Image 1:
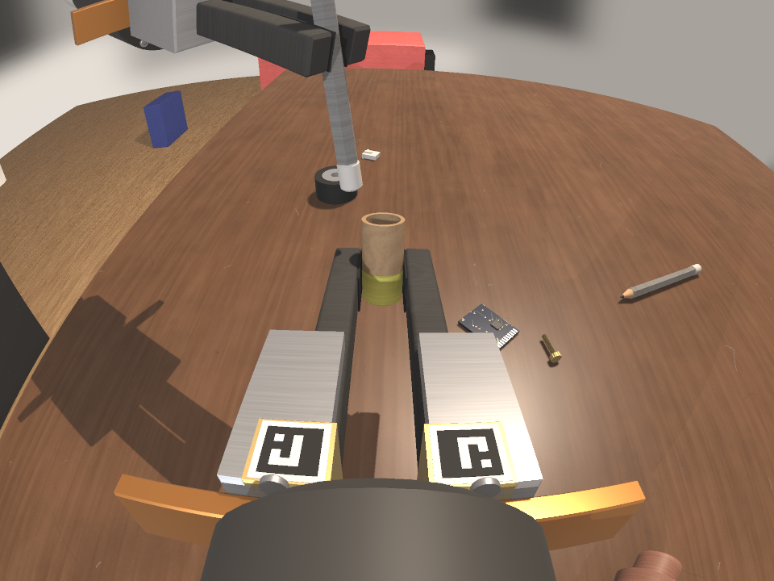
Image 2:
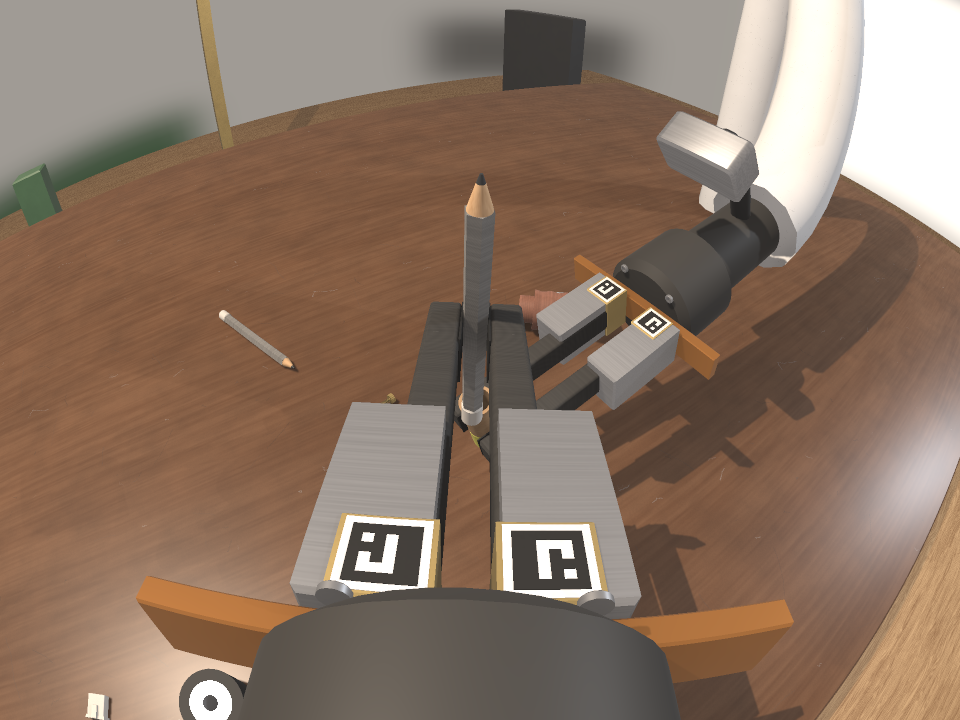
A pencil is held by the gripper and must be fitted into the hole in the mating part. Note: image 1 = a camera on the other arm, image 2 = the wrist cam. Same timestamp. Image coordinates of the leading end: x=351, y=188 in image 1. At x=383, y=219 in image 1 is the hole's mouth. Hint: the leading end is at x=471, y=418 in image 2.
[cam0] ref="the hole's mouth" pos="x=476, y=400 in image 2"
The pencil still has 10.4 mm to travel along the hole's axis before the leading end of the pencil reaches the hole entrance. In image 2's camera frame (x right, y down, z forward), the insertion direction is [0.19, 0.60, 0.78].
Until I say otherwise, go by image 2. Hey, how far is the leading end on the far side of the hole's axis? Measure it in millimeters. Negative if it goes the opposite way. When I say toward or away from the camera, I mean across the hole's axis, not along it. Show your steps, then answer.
Image 2: leading end at x=471, y=418, hole at x=476, y=400
Image 1: leading end at x=351, y=188, hole at x=383, y=219
Let g be the gap along the axis, d the offset away from image 2's camera, and s the offset to the right in image 2
s ≈ -4.7 mm
In image 2 it looks -6.5 mm out along the axis: 0.57 g + 0.82 d + 0.01 s = -6.5
In image 1 it looks 12.7 mm out along the axis: 0.95 g - 0.09 d - 0.3 s = 12.7
Solving: g = 10.5 mm, d = -15.1 mm
So: -15.1

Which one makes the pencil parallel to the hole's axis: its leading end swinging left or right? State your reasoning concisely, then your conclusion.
Leading end at x=471, y=418
50 mm back along its center line: x=474, y=344
If it were straight, that would be at x=443, y=347
The difference has a component of 30.1 px right
At about 2.78 px/mm, that's 30.1 / 2.78 = 10.8 mm
Its back end leans asin(10.8 / 50) = 12° that way, so its leading end points left
So: Right
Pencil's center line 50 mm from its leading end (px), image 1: x=332, y=67
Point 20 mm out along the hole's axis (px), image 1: x=384, y=169
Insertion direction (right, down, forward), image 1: [-0.02, 0.88, 0.48]
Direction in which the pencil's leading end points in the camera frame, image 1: [0.10, 0.77, 0.63]
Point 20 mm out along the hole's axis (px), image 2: x=467, y=376
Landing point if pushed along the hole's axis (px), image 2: x=476, y=429
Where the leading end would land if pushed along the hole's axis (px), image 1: x=352, y=211

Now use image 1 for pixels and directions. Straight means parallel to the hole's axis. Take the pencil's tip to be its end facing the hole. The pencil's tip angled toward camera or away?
away

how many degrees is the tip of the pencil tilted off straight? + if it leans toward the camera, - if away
-11°

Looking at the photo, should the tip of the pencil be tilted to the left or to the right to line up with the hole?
To the left.

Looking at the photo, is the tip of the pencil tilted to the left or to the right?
To the right.
